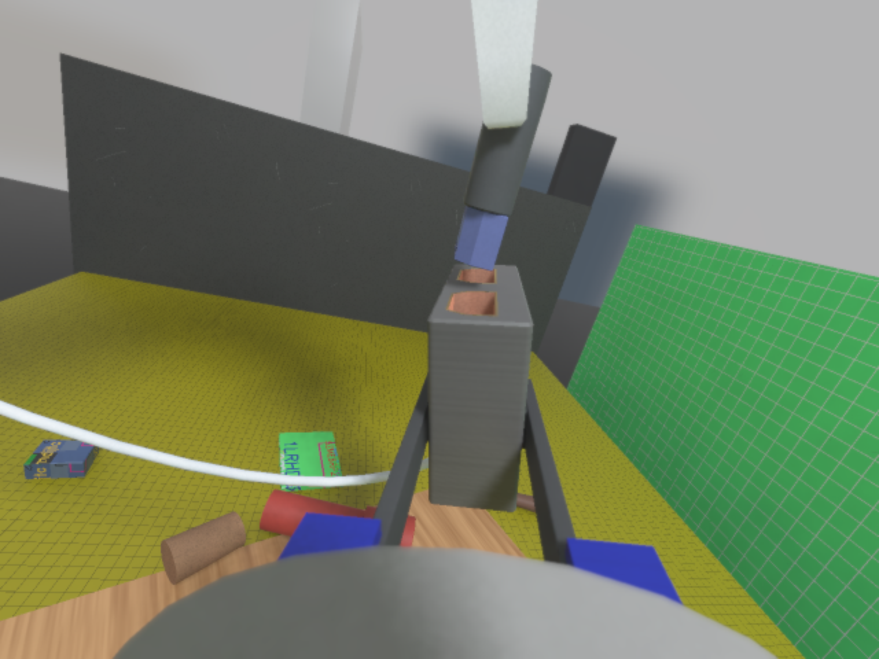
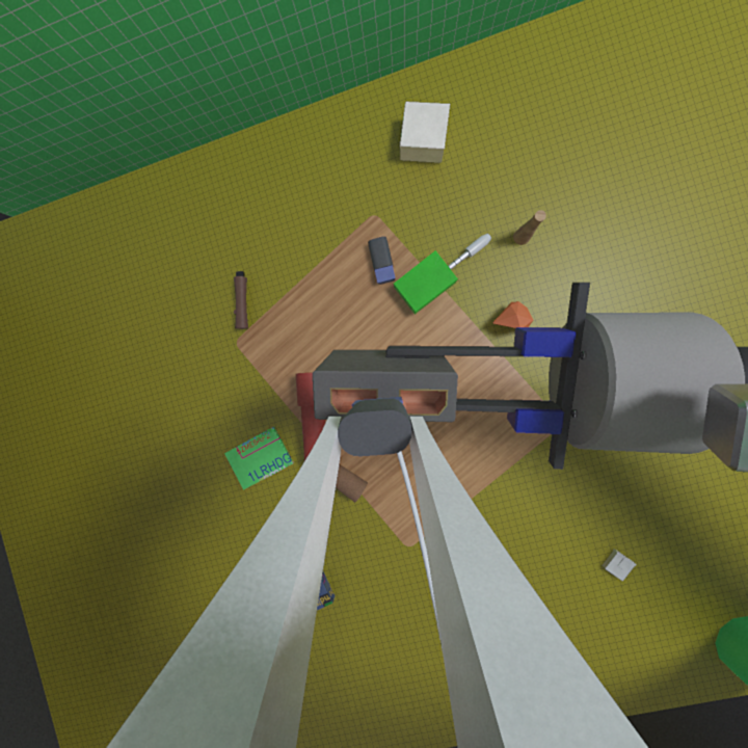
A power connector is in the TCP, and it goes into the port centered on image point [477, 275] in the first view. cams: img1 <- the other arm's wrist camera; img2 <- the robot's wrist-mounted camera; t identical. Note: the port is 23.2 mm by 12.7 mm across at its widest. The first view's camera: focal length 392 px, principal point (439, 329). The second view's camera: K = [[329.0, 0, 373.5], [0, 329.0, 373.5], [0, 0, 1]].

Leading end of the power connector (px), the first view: (471, 259)
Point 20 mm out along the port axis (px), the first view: (479, 220)
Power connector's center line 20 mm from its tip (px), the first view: (488, 198)
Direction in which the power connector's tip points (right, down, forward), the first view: [-0.23, 0.90, 0.38]
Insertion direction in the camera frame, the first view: [0.00, 0.94, 0.35]
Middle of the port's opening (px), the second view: (354, 401)
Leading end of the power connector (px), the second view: (379, 410)
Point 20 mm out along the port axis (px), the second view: (349, 415)
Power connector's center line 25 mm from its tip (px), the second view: (377, 418)
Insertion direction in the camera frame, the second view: [0.06, -0.26, 0.96]
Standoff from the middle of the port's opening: 8.5 mm
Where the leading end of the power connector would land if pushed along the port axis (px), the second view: (380, 404)
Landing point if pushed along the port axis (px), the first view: (471, 283)
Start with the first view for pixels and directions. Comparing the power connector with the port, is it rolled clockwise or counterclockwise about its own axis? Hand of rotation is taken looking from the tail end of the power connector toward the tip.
Counterclockwise
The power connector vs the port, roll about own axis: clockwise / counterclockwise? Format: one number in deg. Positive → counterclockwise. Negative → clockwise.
+5
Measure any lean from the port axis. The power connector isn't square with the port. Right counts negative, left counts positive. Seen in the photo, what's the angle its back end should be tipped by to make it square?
13°
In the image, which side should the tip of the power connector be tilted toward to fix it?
Right
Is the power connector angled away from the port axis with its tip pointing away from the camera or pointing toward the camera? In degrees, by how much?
Away, 1 degree
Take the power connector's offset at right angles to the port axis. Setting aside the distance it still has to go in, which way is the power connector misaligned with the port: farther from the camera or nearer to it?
Nearer
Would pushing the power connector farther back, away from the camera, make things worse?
No
